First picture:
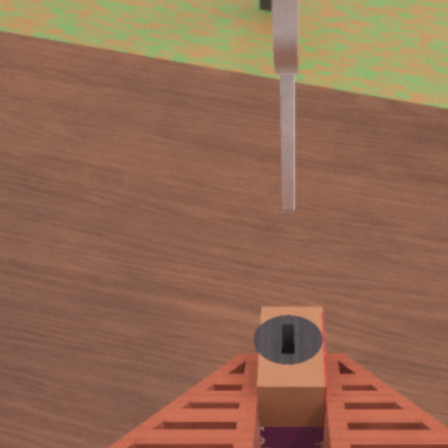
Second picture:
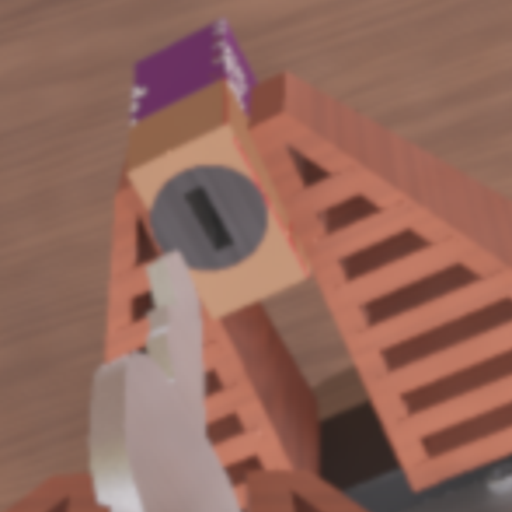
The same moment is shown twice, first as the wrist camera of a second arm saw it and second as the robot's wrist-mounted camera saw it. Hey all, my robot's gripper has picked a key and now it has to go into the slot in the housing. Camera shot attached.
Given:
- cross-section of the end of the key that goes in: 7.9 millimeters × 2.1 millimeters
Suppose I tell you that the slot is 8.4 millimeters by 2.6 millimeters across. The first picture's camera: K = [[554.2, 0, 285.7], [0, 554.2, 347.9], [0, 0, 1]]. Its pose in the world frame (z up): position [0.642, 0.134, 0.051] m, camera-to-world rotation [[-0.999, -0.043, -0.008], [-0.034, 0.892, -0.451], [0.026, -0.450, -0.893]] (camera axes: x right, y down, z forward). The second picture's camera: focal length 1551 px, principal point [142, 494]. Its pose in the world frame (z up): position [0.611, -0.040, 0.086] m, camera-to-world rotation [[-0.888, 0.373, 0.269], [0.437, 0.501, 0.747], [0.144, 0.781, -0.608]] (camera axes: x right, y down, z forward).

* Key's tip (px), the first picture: [288, 210]
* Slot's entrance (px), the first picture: [288, 338]
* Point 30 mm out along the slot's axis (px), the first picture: [287, 207]
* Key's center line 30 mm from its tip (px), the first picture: [287, 27]
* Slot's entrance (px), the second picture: [209, 219]
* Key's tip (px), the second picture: [173, 263]
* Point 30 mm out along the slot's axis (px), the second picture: [211, 362]
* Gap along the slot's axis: 24.0 mm
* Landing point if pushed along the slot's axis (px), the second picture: [175, 156]
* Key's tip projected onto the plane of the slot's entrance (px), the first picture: [289, 309]
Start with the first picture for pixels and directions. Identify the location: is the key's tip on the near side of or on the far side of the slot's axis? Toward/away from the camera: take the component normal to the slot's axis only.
Far side
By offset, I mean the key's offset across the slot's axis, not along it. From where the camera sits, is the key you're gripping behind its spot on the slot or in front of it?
Behind
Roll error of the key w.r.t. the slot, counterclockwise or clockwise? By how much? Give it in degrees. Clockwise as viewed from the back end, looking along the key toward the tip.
Clockwise, 1°
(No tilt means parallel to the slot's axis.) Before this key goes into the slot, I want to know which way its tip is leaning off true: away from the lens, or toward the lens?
Away from the lens
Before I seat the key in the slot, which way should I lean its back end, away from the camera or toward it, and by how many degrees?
Away from the camera, by 3 degrees.
